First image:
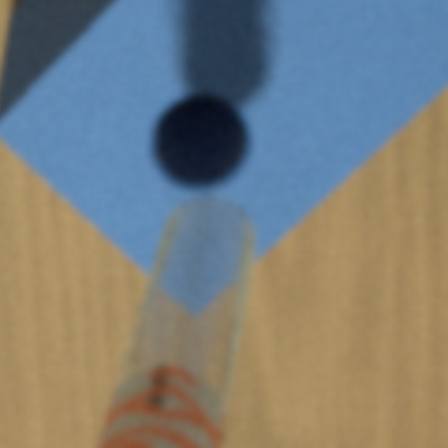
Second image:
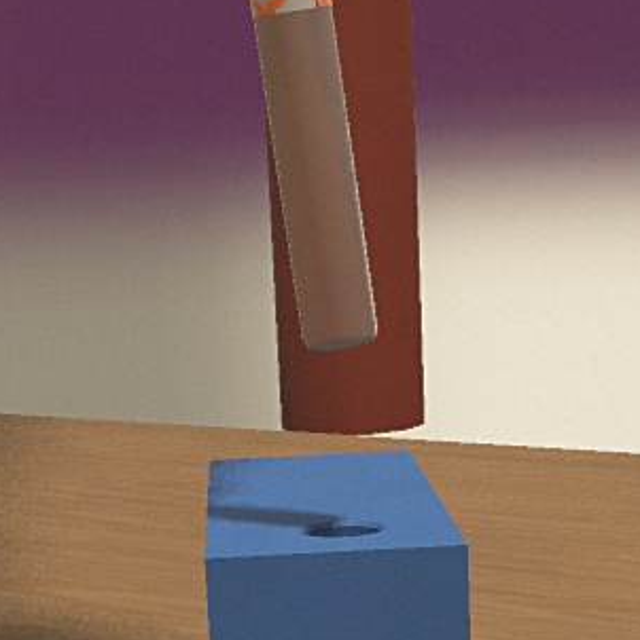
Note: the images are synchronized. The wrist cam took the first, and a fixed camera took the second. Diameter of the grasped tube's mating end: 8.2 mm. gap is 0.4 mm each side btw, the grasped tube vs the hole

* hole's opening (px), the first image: (200, 142)
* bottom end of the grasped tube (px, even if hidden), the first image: (209, 237)
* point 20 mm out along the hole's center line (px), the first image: (210, 220)
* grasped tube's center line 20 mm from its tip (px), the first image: (187, 332)
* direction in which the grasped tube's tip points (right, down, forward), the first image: [0.13, -0.51, 0.85]
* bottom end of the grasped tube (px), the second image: (341, 342)
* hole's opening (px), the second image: (341, 528)
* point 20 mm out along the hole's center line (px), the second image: (333, 350)
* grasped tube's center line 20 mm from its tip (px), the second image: (314, 158)
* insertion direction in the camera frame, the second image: [0.04, 0.97, 0.25]
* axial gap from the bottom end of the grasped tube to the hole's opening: 21 mm
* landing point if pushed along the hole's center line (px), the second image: (349, 529)
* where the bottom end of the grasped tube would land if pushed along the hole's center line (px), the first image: (200, 154)
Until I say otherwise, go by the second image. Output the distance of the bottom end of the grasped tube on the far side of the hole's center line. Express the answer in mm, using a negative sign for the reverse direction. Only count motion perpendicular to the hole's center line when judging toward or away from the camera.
-1
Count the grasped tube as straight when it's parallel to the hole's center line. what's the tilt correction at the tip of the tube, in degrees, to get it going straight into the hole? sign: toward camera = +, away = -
+5°
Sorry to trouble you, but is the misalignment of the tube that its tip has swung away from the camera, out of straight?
Yes
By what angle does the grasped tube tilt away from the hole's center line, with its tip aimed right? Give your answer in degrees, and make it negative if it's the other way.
6
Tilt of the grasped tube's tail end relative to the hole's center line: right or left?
left
